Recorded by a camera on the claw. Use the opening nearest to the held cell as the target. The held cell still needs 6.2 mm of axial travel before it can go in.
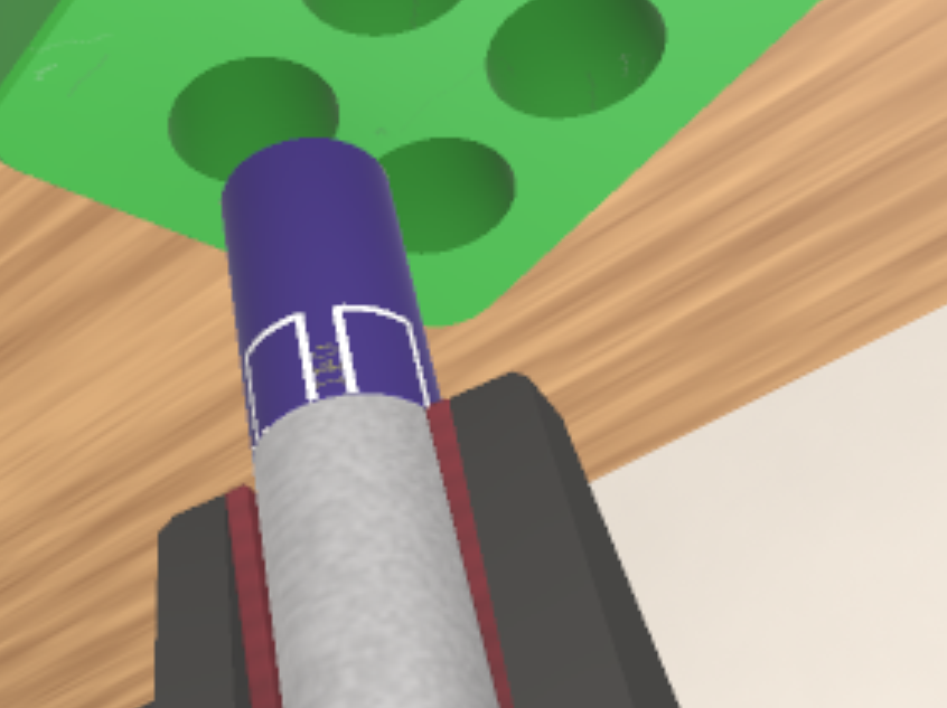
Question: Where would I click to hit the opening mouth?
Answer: (253, 122)
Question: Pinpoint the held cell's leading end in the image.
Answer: (304, 195)
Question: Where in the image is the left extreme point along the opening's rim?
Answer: (169, 136)
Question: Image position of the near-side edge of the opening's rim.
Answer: (241, 58)
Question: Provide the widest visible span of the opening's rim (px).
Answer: 172 px
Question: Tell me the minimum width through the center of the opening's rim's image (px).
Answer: 125 px
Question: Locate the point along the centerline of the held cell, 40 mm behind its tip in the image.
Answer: (383, 629)
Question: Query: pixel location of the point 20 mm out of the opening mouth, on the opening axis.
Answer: (282, 296)
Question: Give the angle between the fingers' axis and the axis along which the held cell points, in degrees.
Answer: 0.8°
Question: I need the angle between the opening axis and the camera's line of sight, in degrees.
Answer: 42.9°
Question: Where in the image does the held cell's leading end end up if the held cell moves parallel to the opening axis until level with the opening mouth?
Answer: (294, 145)
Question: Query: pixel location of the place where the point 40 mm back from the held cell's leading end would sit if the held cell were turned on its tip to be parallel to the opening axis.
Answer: (387, 627)
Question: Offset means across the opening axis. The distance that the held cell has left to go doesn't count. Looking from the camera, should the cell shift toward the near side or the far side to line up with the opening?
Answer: Near side
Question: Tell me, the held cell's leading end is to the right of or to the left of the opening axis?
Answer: right
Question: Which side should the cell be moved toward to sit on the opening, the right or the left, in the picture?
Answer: left
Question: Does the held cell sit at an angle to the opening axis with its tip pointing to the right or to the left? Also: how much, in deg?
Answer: right, 0.4°
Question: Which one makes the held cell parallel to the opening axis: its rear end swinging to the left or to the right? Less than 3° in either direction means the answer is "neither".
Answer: neither
